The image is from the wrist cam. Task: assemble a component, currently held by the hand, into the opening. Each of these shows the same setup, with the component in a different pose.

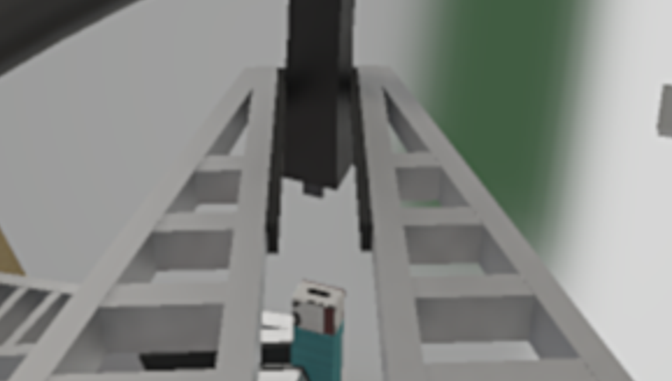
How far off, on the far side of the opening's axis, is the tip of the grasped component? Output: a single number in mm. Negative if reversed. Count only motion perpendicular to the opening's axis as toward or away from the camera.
0.4
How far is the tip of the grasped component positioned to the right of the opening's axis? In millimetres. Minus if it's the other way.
-1.2
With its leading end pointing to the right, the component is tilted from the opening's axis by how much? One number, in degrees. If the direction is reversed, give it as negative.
-1.6
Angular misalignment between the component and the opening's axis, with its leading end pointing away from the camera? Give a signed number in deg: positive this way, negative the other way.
1.5
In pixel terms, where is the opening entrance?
(318, 292)
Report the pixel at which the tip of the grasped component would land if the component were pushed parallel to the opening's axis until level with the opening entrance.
(312, 291)
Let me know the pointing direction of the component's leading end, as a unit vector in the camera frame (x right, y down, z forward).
[-0.07, 0.88, 0.47]
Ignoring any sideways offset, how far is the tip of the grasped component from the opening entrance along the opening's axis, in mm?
20.8 mm

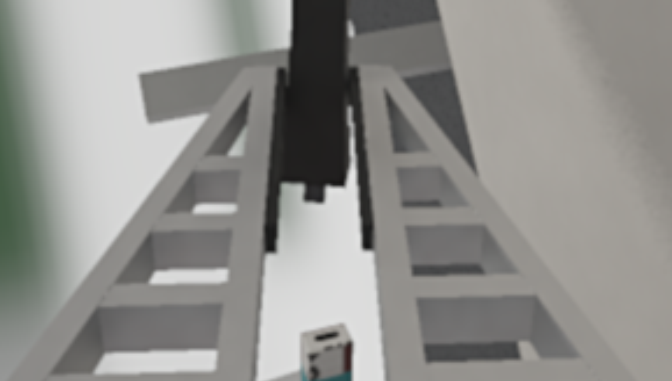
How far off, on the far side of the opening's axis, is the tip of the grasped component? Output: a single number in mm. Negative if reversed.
5.6
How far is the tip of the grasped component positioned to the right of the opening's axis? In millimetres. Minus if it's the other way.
-1.9
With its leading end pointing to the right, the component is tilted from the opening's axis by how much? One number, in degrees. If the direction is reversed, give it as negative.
-2.3
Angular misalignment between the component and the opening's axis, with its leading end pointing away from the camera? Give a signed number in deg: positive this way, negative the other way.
-5.1
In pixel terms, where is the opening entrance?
(326, 336)
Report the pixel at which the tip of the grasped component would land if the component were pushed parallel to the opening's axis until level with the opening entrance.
(315, 314)
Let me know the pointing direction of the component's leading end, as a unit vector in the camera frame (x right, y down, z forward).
[-0.06, 0.93, 0.35]
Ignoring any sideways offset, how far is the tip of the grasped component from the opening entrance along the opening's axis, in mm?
23.8 mm

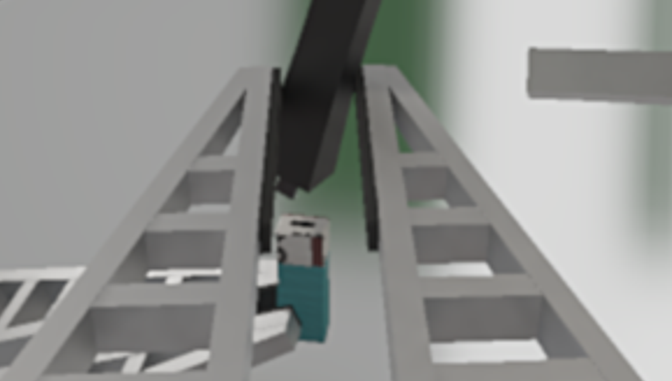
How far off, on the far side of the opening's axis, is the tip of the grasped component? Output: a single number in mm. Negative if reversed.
1.3
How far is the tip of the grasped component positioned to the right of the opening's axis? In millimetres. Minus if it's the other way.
-2.8
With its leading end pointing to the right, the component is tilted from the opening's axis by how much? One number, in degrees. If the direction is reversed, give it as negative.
-16.6
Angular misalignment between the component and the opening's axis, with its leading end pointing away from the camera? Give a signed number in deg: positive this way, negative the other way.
-0.7
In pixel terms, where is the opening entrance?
(302, 223)
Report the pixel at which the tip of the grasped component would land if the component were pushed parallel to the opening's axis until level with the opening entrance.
(285, 219)
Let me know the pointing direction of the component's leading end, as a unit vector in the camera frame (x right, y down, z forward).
[-0.30, 0.87, 0.40]
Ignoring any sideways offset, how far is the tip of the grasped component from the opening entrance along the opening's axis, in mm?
5.3 mm

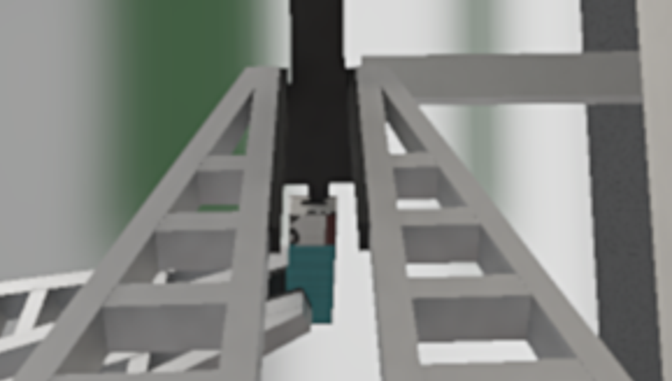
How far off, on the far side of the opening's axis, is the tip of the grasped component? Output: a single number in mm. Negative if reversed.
1.2
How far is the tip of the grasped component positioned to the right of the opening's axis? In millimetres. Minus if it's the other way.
0.8
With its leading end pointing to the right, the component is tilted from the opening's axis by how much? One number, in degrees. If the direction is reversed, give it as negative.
2.2
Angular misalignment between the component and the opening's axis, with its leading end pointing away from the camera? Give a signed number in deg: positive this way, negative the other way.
-0.3
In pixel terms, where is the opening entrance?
(313, 202)
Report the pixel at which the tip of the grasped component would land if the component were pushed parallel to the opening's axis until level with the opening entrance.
(318, 198)
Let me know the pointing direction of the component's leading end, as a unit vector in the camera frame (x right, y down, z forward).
[-0.02, 0.90, 0.43]
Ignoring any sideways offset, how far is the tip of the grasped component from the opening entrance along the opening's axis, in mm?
0.2 mm

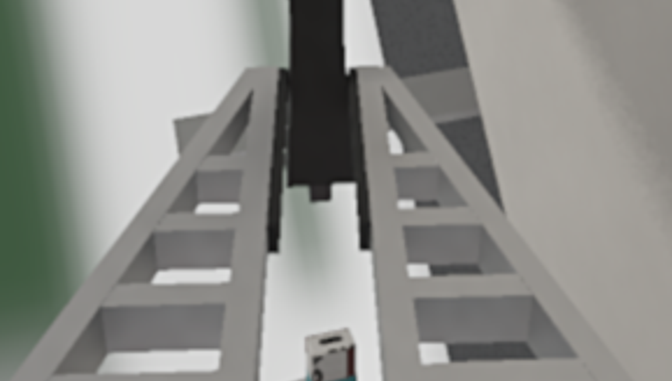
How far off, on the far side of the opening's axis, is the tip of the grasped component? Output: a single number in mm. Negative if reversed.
2.1
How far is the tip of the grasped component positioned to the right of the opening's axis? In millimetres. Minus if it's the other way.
-1.2
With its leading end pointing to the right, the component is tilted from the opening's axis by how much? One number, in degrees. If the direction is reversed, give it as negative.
0.0
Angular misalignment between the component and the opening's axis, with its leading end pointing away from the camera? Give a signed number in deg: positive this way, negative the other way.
-0.6
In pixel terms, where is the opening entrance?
(330, 340)
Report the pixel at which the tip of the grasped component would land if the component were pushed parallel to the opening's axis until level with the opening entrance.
(323, 332)
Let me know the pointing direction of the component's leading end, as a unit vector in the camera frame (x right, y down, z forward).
[0.00, 0.92, 0.38]
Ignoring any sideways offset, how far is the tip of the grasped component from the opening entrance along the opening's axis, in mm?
27.2 mm

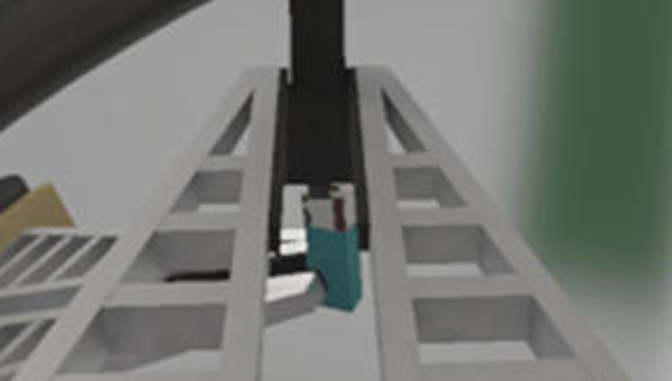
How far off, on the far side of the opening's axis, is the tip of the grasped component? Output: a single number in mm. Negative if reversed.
-3.4
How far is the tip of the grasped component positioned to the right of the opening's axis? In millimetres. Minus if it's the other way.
-1.7
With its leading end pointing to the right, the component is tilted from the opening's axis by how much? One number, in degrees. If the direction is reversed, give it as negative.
-3.6
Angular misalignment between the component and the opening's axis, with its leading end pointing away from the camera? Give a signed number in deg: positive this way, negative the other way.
2.0
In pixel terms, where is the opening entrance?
(328, 187)
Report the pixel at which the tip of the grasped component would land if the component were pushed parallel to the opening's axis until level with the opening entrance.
(319, 199)
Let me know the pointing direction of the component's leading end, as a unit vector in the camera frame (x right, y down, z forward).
[-0.02, 0.90, 0.43]
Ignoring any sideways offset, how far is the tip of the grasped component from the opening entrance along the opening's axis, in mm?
0.3 mm

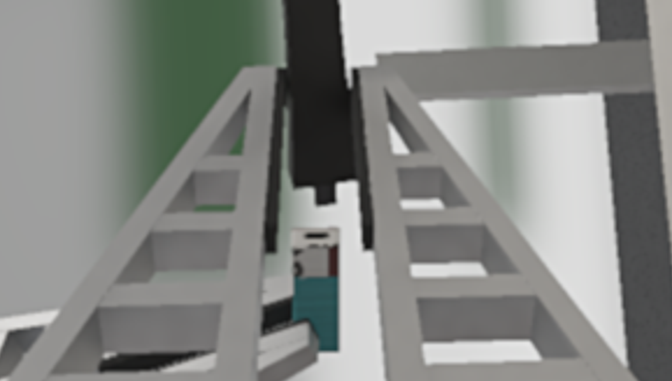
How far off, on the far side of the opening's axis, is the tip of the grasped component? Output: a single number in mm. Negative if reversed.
-2.0
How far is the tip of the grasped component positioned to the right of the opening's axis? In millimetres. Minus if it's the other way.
1.7
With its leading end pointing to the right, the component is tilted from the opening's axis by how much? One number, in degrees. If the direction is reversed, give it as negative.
3.6
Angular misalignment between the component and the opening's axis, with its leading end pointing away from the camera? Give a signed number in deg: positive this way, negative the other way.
-9.8
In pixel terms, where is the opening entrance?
(316, 235)
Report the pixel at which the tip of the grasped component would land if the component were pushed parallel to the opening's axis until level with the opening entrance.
(326, 242)
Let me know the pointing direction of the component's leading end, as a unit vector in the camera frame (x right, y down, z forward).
[0.05, 0.96, 0.29]
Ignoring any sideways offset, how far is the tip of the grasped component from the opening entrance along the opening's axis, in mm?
7.6 mm

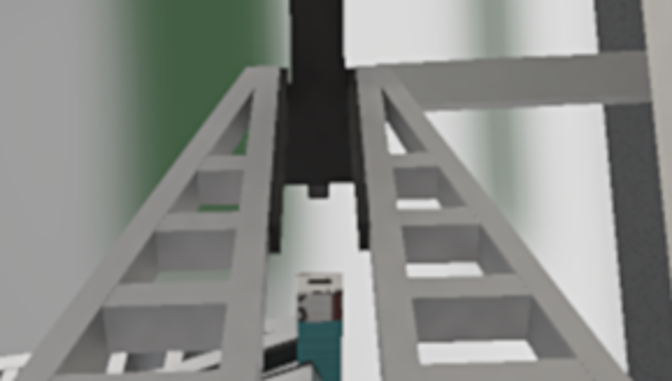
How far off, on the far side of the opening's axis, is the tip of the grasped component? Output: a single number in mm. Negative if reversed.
0.0
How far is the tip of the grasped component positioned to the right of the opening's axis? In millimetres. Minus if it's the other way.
0.0
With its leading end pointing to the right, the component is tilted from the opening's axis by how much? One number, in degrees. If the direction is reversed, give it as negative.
0.0
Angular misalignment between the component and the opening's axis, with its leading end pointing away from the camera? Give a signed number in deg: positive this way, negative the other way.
0.0
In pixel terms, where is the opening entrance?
(319, 281)
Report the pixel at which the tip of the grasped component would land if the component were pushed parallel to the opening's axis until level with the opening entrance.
(319, 281)
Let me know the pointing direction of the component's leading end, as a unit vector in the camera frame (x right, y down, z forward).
[-0.02, 0.90, 0.43]
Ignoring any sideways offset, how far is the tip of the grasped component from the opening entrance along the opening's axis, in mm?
17.6 mm
